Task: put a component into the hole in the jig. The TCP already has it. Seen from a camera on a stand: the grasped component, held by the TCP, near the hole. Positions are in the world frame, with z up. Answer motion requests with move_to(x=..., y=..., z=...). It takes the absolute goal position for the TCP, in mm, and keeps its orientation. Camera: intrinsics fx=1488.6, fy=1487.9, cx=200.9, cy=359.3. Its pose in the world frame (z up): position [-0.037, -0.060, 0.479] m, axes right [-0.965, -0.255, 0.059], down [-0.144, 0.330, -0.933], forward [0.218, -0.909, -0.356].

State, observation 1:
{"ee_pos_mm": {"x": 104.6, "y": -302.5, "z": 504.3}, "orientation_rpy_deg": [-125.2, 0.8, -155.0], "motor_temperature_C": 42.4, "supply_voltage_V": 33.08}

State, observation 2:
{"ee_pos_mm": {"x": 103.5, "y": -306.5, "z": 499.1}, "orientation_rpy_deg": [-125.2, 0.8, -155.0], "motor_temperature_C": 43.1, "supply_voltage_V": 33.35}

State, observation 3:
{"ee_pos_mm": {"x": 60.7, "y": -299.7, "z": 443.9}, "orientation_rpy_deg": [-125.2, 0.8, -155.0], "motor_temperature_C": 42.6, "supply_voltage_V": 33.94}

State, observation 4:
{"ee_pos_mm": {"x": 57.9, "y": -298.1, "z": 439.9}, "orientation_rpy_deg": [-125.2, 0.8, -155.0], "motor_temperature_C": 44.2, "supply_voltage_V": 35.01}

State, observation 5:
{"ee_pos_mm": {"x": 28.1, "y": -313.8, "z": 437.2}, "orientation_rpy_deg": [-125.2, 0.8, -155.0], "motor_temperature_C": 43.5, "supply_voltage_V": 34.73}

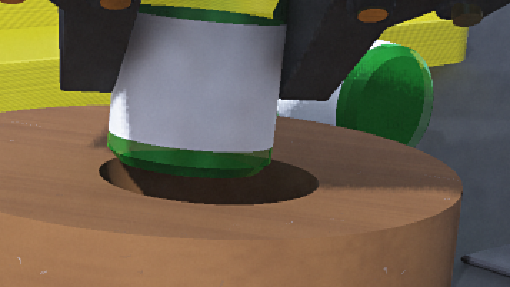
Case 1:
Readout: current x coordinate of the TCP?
28.1 mm
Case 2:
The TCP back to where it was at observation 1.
move_to(x=104.6, y=-302.5, z=504.3)
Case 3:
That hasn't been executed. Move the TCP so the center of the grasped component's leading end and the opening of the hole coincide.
move_to(x=23.6, y=-311.3, z=436.2)
